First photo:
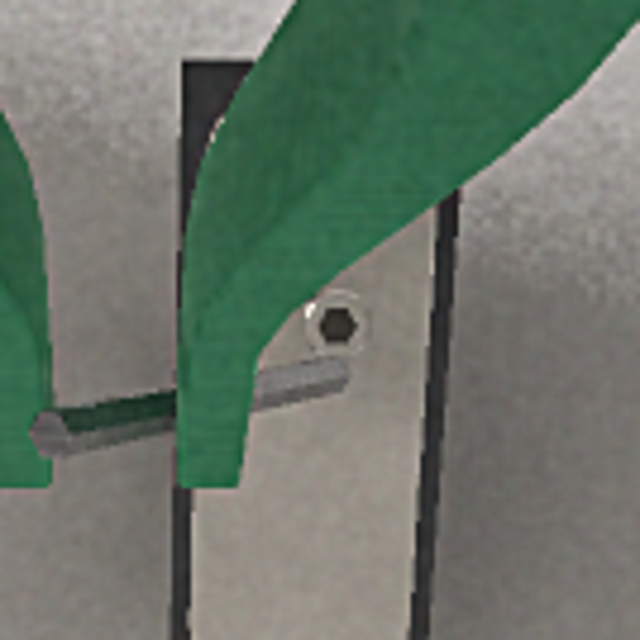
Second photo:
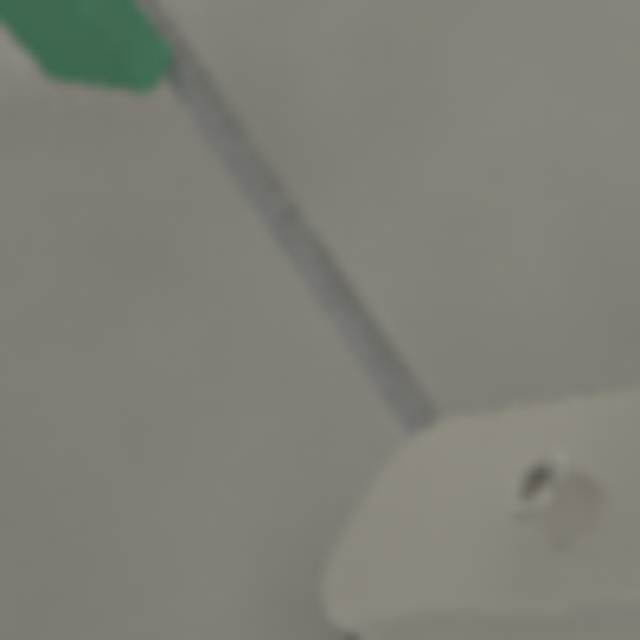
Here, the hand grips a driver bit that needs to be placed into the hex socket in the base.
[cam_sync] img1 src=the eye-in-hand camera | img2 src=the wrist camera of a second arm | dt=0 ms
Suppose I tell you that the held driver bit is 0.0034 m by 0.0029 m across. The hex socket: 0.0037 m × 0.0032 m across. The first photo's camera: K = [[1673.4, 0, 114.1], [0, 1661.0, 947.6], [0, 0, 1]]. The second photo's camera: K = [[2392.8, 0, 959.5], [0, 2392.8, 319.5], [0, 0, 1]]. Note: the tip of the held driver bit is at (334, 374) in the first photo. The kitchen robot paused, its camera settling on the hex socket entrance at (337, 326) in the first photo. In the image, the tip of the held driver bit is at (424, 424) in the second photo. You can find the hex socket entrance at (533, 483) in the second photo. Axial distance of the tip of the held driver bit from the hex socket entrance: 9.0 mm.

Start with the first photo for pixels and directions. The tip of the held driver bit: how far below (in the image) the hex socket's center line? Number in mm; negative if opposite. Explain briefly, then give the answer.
Leading end at (334, 374), hex socket at (337, 326)
Gap along the axis ≈ 9.0 mm
Pushed straight in, it lands at (333, 373)
Its miss has a component of 48.0 px toward the bottom of the picture
Scale that way ≈ 11.31 px/mm
Offset = 48.0 / 11.31 = 4.2 mm
Final answer: 4.2

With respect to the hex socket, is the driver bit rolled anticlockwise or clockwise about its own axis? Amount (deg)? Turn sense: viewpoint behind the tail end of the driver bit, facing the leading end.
Hard to tell from this view: somewhere between 13° clockwise and 18° anticlockwise. I'd look again from closer, or from another side.

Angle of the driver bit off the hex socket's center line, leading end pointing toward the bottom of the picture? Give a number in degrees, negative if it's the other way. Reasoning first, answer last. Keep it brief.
Leading end at (334, 374)
50 mm back along its center line: (60, 431)
If it were straight, that would be at (345, 377)
The difference has a component of 55.4 px toward the bottom of the picture
At about 16.69 px/mm, that's 55.4 / 16.69 = 3.3 mm
Its tail end leans asin(3.3 / 50) = 4° that way, so its leading end points toward the top of the picture
Final answer: -4

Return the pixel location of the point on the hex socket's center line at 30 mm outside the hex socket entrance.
(343, 316)

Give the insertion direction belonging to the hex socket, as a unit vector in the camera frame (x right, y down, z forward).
[0.11, -0.33, 0.94]

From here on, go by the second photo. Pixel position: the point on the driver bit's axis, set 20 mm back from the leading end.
(282, 215)

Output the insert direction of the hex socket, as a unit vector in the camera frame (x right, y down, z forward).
[0.62, 0.59, 0.53]

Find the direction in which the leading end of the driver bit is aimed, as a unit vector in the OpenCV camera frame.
[0.50, 0.83, 0.27]

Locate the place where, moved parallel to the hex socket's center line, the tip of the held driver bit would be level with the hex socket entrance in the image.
(504, 485)

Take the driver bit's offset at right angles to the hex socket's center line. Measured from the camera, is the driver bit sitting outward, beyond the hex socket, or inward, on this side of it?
Outward

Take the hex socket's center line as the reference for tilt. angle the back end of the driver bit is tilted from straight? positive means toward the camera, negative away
-13°

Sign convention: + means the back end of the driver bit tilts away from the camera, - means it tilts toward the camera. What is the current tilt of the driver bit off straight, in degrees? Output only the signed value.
+13
